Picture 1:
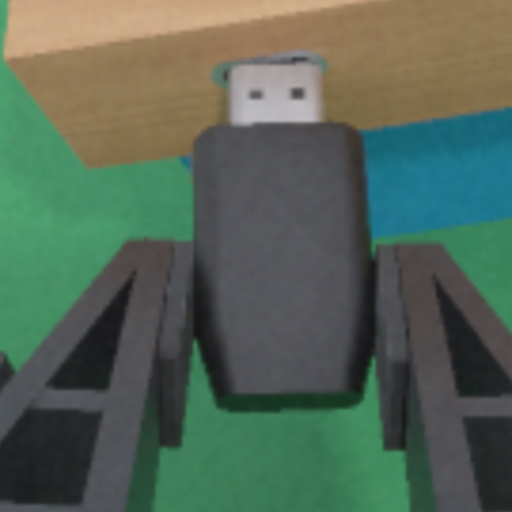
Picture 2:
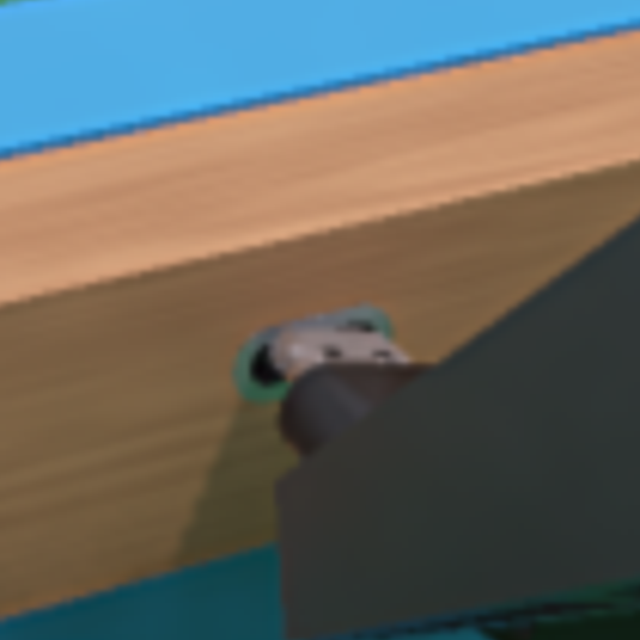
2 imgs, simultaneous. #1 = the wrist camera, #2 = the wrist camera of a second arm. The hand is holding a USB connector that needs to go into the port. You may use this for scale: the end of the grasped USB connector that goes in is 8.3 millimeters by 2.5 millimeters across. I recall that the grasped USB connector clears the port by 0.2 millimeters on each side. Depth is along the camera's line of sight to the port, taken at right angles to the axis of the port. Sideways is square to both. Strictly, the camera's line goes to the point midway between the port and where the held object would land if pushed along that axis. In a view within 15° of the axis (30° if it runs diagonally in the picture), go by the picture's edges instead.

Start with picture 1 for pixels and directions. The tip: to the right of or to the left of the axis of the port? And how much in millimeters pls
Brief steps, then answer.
Tip at (275, 69), port at (269, 70)
Gap along the axis ≈ 0.3 mm
Pushed straight in, it lands at (275, 66)
Its miss has a component of 6.4 px to the right
Scale that way ≈ 11.09 px/mm
Offset = 6.4 / 11.09 = 0.6 mm
Answer: 0.6 mm right
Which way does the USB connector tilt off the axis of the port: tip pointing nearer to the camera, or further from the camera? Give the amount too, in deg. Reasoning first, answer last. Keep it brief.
Tip at (275, 69)
30 mm back along its center line: (288, 385)
If it were straight, that would be at (276, 383)
The difference has a component of 2.3 px further from the camera
At about 4.55 px/mm, that's 2.3 / 4.55 = 0.5 mm
Its tail end leans asin(0.5 / 30) = 1° that way, so its tip points nearer to the camera
Answer: 1° nearer
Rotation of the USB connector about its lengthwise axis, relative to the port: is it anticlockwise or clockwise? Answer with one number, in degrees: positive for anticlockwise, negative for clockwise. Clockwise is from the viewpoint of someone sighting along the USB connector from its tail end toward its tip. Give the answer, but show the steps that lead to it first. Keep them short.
Across its tip, its midline runs from (230, 70) to (321, 68)
Matched to the port, that would run from (232, 77) to (319, 61)
So it's rolled about 16° clockwise
Answer: -16
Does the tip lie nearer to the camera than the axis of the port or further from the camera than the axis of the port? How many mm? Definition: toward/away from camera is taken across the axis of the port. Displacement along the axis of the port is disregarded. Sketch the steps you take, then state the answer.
Picture 1: tip at (275, 69), port at (269, 70)
Picture 2: tip at (326, 346), port at (313, 353)
Let g be the gap along the axis, d the offset away from picture 1's camera, and s the offset to the right in picture 1
s ≈ 0.6 mm
In picture 1 it looks -0.1 mm out along the axis: 0.84 g + 0.54 d = -0.1
In picture 2 it looks -0.8 mm across the axis (down is positive): 0.82 d - 0.57 s = -0.8
Solving: g = 0.2 mm, d = -0.6 mm
Answer: 0.6 mm nearer
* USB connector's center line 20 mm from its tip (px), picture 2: (502, 518)
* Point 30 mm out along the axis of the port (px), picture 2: (579, 618)
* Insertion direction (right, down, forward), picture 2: [-0.44, -0.34, 0.83]
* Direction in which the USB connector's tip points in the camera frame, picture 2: [-0.47, -0.36, 0.81]
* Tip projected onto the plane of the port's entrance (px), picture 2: (324, 344)
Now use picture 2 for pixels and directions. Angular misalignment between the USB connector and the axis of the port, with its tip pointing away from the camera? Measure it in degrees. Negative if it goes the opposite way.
-2
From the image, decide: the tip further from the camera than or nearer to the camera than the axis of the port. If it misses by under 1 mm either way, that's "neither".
neither
